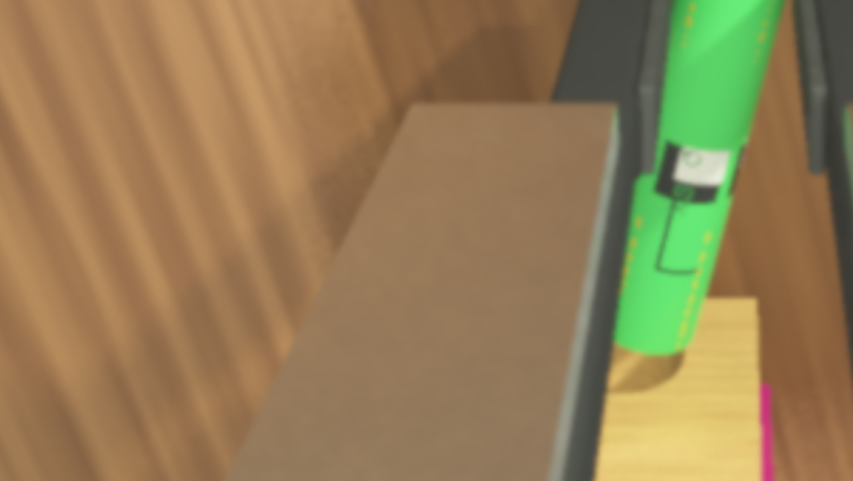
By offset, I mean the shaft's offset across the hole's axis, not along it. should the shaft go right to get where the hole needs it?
no
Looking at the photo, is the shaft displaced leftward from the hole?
No
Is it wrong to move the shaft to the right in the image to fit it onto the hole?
Yes
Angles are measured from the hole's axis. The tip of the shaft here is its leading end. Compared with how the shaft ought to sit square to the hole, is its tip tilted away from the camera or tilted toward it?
Away from the camera
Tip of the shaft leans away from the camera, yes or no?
Yes
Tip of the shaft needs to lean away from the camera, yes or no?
No
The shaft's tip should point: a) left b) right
b
